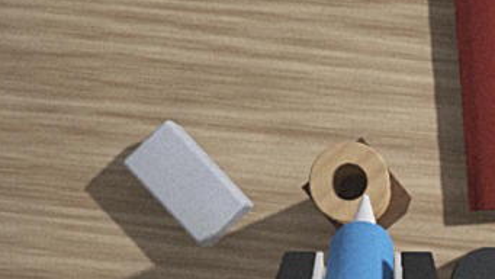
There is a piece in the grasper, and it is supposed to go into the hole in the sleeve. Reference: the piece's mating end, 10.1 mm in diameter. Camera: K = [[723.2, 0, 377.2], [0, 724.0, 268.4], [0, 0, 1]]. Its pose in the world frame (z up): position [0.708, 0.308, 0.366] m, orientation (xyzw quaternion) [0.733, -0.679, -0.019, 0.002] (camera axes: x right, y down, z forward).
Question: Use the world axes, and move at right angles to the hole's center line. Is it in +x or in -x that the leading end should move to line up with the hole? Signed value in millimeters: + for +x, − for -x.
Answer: 5.0
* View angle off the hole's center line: 6°
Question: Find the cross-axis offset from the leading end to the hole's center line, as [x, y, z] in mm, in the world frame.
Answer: [5.0, 5.6, 0.0]
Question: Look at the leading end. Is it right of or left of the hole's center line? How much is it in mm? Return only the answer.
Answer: Right, 5.2 mm
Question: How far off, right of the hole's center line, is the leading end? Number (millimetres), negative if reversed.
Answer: 5.2
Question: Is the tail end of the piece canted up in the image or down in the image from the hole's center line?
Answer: Down
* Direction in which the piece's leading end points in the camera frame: [0.01, -0.47, 0.89]
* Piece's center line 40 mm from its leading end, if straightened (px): x=357, y=186
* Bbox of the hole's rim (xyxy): [330, 162, 367, 200]
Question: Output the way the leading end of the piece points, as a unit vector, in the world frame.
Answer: [0.44, 0.04, -0.90]
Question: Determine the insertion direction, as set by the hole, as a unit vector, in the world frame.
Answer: [0.00, 0.00, -1.00]
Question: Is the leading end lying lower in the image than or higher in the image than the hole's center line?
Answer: Lower
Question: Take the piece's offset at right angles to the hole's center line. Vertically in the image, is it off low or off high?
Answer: Low
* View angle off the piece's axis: 22°
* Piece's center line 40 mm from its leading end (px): x=360, y=260
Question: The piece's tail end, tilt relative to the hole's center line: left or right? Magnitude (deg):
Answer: Right, 1°
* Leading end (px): x=365, y=198
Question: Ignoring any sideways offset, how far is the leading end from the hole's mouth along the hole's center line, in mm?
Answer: Can't tell exactly when looking along the axis: roughly 0 to 22 mm. A look from the side would settle it.
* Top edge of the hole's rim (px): x=349, y=162
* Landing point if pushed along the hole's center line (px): x=366, y=199
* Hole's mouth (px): x=349, y=181
